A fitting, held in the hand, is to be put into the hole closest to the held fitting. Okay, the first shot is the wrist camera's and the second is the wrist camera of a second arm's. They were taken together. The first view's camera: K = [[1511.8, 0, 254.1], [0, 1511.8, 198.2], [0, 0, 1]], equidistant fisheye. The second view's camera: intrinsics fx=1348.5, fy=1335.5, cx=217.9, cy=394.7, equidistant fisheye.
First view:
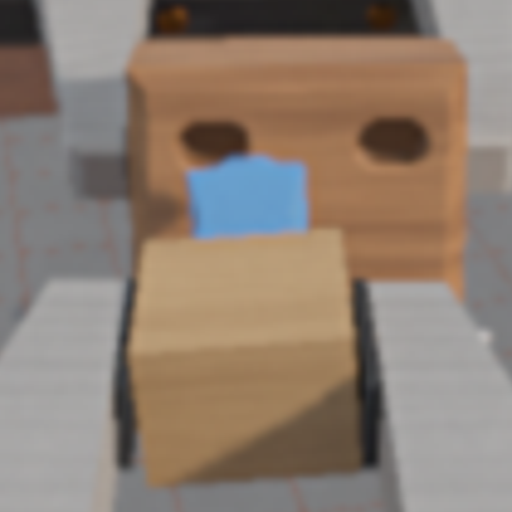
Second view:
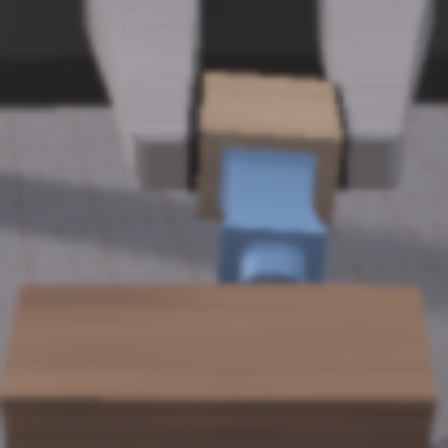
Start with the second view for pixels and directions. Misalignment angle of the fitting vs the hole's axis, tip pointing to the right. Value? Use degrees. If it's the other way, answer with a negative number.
1

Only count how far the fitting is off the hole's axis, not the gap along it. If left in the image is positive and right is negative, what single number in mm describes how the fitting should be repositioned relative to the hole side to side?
-4 mm

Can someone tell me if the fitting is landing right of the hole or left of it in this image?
It's landing left of it.

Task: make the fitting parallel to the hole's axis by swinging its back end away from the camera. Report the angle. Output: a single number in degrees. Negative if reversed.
-8

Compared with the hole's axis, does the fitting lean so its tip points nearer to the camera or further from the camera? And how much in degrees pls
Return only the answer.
Nearer, 8°

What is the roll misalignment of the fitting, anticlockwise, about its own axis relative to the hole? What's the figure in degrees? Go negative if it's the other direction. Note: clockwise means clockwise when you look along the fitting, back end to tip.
4

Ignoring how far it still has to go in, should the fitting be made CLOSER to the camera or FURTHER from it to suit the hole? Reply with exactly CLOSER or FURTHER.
CLOSER

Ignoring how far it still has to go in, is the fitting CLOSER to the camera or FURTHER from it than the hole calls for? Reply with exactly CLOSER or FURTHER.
FURTHER
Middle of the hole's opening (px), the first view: [212, 145]
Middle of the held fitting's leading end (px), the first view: [248, 175]
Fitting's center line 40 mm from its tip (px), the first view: [247, 385]
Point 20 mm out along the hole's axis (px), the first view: [207, 198]
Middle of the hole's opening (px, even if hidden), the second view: [313, 335]
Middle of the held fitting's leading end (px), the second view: [273, 291]
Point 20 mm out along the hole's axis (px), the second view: [306, 214]
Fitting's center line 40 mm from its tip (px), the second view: [265, 132]
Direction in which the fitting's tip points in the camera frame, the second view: [-0.01, 0.57, -0.82]
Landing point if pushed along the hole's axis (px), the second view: [275, 343]
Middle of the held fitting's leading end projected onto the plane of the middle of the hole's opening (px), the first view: [248, 155]
